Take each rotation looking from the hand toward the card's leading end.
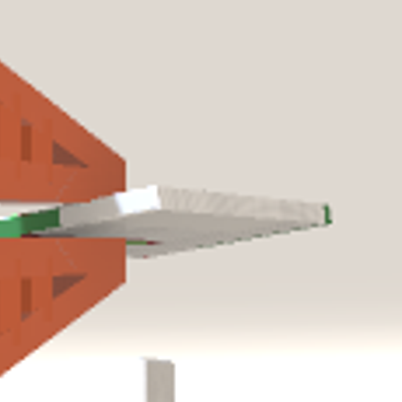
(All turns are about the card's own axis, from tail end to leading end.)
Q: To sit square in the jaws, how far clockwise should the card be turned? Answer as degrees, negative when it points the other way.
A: 9.2
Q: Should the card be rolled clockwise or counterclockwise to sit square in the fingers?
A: Clockwise
